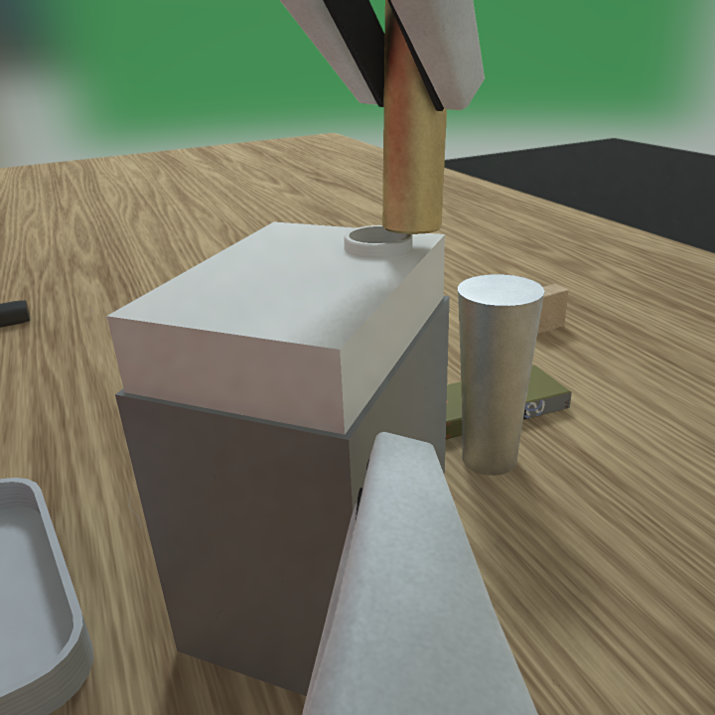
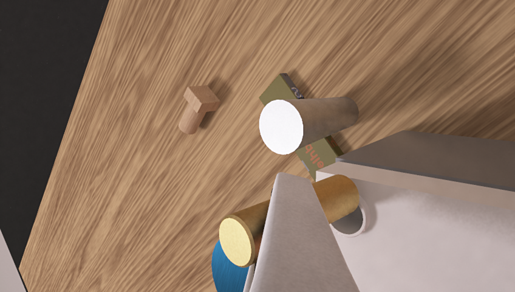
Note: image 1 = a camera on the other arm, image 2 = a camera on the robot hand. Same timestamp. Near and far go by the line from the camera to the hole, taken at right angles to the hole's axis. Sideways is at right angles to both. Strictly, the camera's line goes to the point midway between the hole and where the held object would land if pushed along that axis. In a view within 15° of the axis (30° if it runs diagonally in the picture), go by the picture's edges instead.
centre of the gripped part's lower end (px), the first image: (411, 228)
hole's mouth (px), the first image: (378, 234)
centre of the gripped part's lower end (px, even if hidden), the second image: (342, 193)

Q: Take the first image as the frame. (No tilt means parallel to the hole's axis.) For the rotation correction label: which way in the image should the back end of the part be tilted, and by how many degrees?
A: Left, 2°

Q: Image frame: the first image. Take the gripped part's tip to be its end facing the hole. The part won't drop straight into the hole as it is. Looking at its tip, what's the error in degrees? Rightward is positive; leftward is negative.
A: -2°
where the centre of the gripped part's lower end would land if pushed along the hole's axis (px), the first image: (411, 237)

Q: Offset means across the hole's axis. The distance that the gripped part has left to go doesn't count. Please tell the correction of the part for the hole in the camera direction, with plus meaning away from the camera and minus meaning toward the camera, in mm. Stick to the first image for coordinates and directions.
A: +3.3 mm

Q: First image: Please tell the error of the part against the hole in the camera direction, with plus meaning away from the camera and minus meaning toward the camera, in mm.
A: -3.3 mm
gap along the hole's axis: 2.3 mm

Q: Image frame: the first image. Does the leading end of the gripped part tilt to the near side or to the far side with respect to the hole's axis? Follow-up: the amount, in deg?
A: near side, 5°

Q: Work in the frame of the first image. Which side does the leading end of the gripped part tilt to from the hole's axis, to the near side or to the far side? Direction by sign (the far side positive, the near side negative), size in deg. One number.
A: -5
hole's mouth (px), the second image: (344, 215)
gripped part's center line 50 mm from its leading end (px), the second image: (251, 234)
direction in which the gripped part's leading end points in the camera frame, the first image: [0.00, 0.93, 0.38]

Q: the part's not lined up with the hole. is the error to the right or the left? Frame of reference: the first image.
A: to the right

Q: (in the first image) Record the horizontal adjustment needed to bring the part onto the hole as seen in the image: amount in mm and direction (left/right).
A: 9.3 mm left
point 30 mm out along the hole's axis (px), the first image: (375, 121)
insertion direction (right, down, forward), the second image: [0.64, -0.17, 0.75]
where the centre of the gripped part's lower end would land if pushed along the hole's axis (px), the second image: (345, 192)
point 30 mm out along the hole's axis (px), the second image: (303, 242)

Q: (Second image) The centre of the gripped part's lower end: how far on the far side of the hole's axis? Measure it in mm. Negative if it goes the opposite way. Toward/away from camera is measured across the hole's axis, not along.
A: -6.5

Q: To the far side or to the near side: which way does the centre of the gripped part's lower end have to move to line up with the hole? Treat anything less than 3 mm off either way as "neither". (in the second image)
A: far side
